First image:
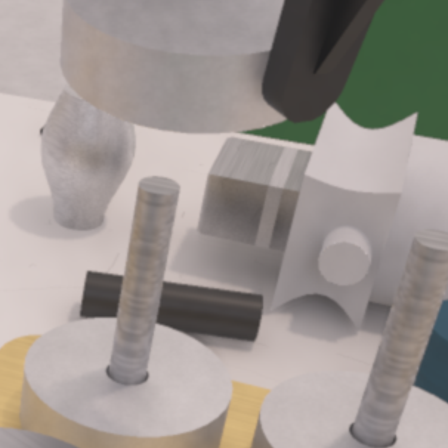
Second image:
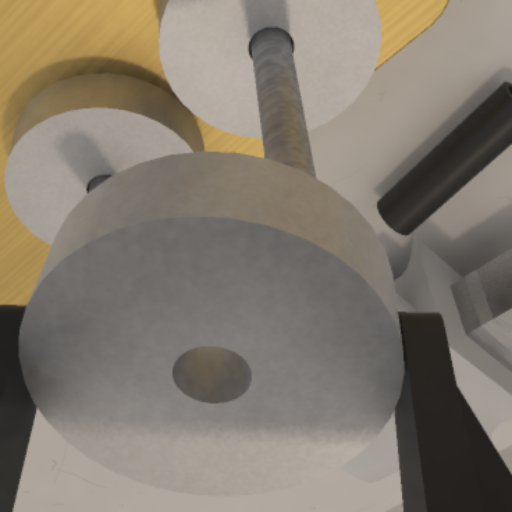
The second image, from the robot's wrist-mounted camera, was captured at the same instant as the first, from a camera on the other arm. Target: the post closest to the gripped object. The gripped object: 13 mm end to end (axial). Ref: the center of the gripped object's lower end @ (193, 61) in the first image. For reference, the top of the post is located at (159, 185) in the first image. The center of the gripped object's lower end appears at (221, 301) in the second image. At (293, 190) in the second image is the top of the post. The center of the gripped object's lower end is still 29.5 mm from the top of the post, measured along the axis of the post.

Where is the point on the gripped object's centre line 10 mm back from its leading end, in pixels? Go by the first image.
(201, 5)

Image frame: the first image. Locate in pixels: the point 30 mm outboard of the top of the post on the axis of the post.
(185, 30)

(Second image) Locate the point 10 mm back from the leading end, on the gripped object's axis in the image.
(214, 355)

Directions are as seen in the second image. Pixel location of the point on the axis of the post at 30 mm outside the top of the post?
(315, 333)

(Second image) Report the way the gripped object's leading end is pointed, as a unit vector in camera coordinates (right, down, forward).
[0.02, -0.60, 0.80]

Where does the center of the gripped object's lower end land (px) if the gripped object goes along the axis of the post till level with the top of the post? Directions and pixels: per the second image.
(214, 159)

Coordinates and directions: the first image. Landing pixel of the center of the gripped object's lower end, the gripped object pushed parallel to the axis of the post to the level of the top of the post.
(165, 220)

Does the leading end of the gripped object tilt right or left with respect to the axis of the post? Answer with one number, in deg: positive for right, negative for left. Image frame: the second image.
5.9

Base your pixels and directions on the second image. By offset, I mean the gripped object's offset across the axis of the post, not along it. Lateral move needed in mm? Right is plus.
12 mm

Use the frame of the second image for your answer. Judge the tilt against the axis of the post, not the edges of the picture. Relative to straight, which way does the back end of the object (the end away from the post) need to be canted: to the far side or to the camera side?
Far side

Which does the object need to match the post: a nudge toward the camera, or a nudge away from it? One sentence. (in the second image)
It needs a nudge away from the camera.

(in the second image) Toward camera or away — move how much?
8 mm away from the camera.
